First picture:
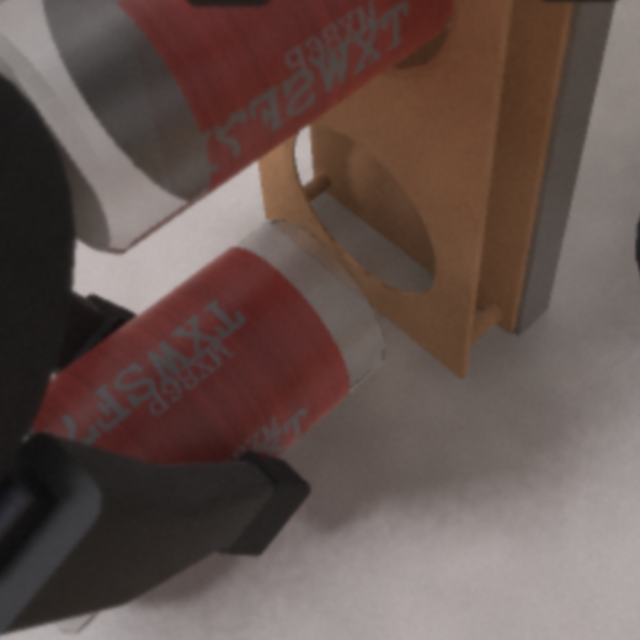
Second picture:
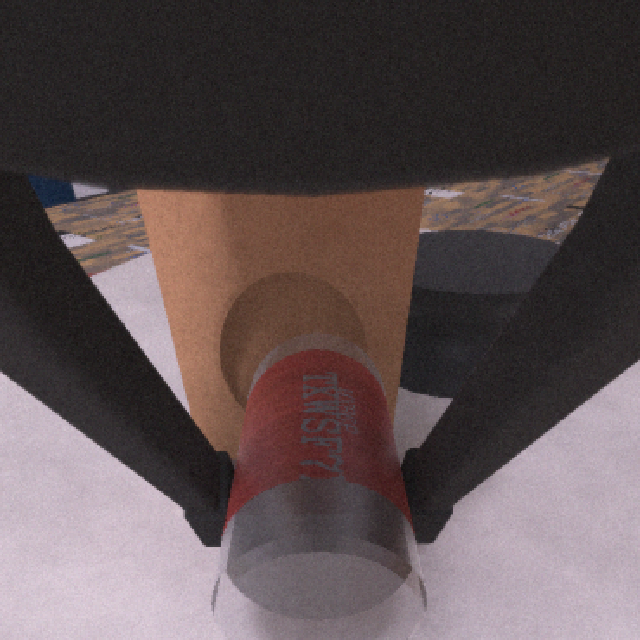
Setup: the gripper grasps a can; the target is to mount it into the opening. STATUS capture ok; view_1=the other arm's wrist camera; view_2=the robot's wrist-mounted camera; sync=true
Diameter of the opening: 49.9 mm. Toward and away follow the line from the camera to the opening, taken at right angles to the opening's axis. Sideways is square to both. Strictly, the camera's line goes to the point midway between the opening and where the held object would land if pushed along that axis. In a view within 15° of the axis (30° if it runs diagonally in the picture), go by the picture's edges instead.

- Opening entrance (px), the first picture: (358, 215)
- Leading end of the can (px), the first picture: (325, 290)
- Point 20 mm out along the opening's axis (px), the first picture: (297, 262)
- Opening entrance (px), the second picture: (293, 364)
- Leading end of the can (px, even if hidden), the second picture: (316, 406)
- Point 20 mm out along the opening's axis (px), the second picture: (291, 392)
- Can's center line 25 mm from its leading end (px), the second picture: (317, 449)
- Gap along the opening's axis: 18.4 mm
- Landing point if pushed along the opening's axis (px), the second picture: (316, 380)
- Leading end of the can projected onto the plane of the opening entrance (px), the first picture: (380, 245)
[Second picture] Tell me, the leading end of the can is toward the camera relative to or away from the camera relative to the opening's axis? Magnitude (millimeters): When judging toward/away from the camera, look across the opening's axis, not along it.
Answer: Away, 4.9 mm
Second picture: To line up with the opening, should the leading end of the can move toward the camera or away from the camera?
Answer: Toward
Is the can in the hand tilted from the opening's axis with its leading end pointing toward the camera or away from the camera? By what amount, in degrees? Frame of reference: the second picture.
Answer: 0 deg
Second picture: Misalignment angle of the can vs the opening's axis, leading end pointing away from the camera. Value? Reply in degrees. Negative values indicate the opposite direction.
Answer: 0
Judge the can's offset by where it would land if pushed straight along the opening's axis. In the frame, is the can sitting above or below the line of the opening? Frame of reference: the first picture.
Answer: Below
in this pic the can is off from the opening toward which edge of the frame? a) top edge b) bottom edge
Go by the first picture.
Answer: b
